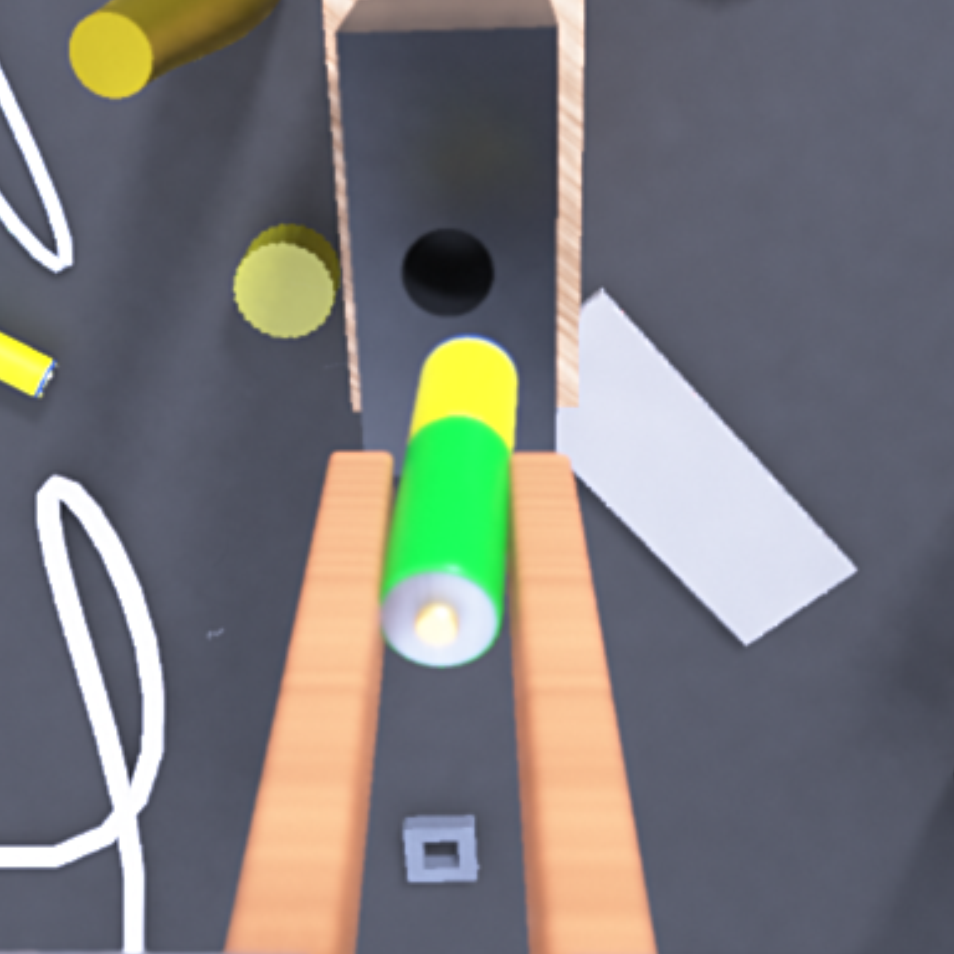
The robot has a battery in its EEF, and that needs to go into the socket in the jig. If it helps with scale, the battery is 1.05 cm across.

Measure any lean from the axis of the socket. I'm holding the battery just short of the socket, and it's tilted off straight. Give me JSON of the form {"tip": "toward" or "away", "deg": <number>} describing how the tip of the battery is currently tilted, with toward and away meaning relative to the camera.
{"tip": "toward", "deg": 3}

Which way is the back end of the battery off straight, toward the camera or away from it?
Away from the camera, by 3°.

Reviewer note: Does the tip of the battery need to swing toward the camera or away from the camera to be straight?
The tip needs to swing 3° away from the camera.

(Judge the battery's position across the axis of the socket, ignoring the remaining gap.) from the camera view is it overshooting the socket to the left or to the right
to the right

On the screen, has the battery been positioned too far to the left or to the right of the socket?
It has been positioned too far to the right.

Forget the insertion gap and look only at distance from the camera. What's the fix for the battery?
Move it toward the camera.

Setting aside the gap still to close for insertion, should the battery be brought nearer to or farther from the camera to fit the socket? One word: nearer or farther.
nearer

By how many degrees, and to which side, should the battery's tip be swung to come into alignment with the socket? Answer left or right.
3 degrees, left
